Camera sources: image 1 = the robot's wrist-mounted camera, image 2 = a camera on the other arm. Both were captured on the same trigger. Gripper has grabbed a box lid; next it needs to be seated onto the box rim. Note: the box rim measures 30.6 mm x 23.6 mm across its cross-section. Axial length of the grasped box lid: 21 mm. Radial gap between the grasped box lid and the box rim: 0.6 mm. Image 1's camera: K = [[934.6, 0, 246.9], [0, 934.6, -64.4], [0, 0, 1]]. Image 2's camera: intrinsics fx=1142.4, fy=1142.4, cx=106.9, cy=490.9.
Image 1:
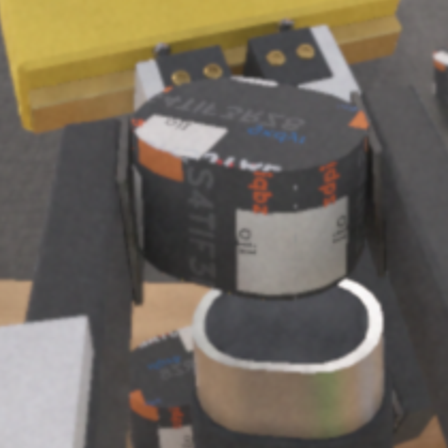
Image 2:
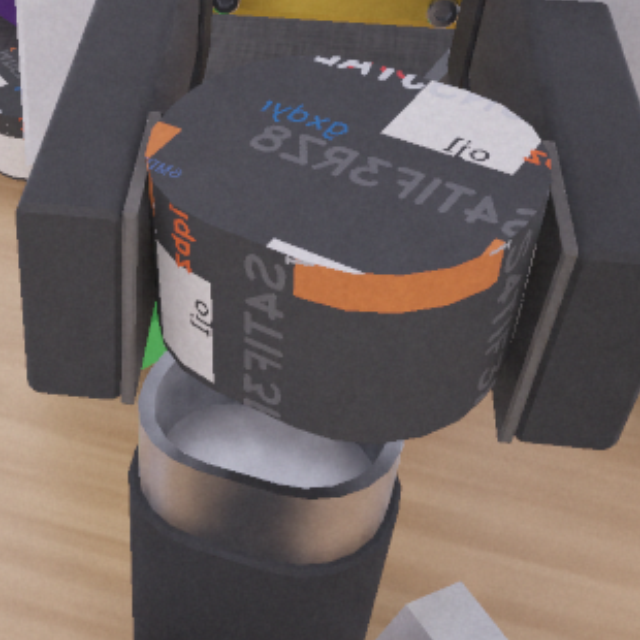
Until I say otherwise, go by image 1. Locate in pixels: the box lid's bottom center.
[250, 238]
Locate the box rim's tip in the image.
[286, 318]
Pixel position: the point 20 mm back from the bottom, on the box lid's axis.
[249, 123]
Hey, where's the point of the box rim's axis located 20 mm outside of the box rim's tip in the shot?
[279, 209]
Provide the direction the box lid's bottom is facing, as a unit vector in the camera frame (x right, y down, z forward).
[0.01, 0.97, 0.25]
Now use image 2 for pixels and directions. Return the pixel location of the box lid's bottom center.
[328, 324]
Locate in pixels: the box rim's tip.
[271, 408]
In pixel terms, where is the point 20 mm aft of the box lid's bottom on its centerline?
[341, 160]
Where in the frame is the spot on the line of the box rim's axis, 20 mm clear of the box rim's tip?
[286, 273]
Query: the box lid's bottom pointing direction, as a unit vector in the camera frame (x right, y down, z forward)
[0.09, 0.63, 0.77]
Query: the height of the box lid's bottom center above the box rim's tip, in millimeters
14.6 mm
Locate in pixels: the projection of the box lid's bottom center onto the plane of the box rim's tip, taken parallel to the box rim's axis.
[313, 420]
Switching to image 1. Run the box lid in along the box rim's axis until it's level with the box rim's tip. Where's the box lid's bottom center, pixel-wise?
[255, 317]
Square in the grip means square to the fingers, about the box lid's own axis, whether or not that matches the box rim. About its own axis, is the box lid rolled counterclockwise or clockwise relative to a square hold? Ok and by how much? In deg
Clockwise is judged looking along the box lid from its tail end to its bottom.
Clockwise, 28.7°
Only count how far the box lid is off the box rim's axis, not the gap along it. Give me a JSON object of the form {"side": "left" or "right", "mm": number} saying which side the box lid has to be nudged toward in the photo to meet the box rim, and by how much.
{"side": "right", "mm": 5.0}
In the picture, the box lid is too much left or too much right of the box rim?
Too much left
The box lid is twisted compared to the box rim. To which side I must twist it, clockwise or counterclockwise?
Counterclockwise
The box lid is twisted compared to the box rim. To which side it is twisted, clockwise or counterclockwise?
Clockwise
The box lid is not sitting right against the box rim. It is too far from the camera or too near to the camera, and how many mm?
Too far from the camera, by 0.9 mm.
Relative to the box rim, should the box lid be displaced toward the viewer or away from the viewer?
Toward the viewer
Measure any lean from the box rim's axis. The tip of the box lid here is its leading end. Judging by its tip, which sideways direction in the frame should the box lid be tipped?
Right
